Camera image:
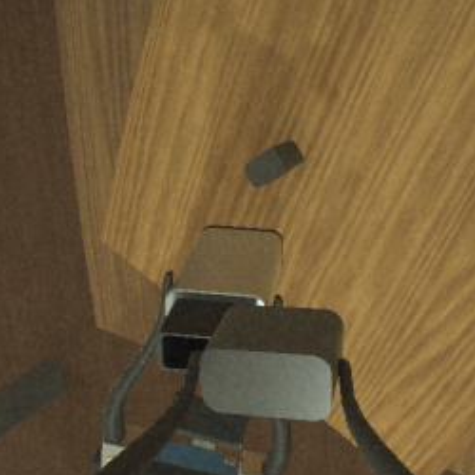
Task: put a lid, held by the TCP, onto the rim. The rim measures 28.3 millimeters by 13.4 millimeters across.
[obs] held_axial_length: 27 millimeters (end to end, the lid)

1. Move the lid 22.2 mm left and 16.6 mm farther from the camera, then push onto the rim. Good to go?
Not yet. Tilt the lid's back end 6° right, pivoting on its leading end. Turn it 5° clockwise, as seen from its back end. Then make that move, and push it straight on.

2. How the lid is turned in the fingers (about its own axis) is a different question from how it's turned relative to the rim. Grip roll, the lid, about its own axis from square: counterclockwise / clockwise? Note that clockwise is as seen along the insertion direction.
Counterclockwise

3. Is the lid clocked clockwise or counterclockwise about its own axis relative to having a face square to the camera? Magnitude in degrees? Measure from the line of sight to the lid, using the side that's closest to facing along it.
21° counterclockwise

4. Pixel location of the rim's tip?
(201, 355)

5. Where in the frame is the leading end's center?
(284, 336)

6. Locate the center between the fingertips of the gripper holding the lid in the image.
(270, 358)

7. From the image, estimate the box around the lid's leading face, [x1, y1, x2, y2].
[224, 302, 343, 370]

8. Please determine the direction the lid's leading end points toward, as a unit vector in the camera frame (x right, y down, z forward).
[0.21, -0.54, 0.82]

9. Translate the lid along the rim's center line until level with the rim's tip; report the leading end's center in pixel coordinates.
(285, 329)

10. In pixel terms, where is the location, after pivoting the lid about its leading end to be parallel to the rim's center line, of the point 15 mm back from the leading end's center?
(279, 363)
